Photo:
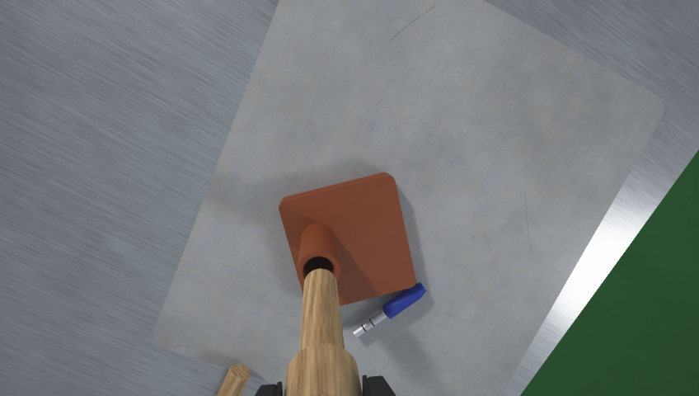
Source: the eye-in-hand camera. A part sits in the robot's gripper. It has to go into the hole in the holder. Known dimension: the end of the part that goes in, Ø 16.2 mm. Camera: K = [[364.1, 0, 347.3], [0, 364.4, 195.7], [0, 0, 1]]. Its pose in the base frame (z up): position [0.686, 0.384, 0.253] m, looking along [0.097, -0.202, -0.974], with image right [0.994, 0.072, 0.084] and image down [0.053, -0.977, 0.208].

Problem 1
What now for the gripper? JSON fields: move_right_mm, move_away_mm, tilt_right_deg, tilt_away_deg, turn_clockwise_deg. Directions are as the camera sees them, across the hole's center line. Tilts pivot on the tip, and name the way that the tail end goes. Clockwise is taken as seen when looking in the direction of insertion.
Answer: {"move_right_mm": -0.8, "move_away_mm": 0.0, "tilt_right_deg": 0, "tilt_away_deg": 0, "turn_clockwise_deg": 0}
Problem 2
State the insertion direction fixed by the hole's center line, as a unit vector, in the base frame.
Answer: [0.00, 0.00, -1.00]
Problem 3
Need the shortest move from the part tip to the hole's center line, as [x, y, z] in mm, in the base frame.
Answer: [-0.8, -0.1, 0.0]
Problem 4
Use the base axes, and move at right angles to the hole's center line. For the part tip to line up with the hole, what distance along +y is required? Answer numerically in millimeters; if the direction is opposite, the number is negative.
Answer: -0.1
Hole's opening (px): x=318, y=272
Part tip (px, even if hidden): x=320, y=283
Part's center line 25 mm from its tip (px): x=321, y=308
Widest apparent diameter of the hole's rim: 32 px
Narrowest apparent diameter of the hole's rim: 29 px
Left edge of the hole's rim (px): x=302, y=272
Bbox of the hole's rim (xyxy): [302, 257, 334, 286]
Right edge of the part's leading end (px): x=334, y=282
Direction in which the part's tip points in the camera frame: [-0.08, -0.21, 0.97]
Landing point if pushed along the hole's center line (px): x=320, y=271
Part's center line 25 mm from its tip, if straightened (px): x=321, y=308
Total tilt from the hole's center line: 0.0°
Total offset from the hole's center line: 0.8 mm
